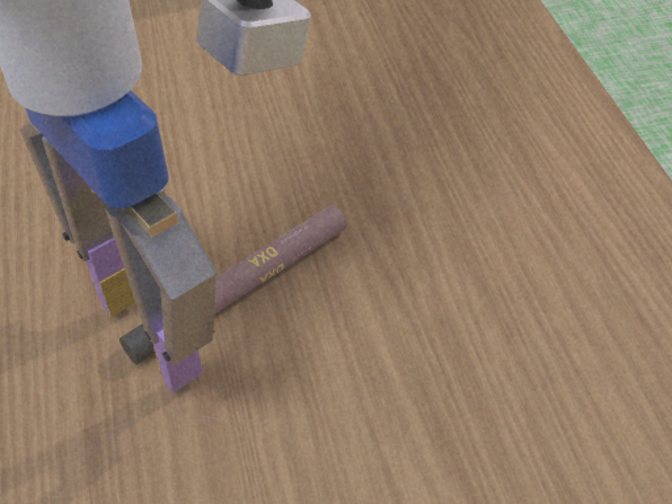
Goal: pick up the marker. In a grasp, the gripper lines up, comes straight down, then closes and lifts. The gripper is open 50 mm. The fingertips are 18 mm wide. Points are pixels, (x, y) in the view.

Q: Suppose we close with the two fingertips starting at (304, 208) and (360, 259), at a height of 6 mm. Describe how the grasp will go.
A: It's held firmly, and lifts cleanly.
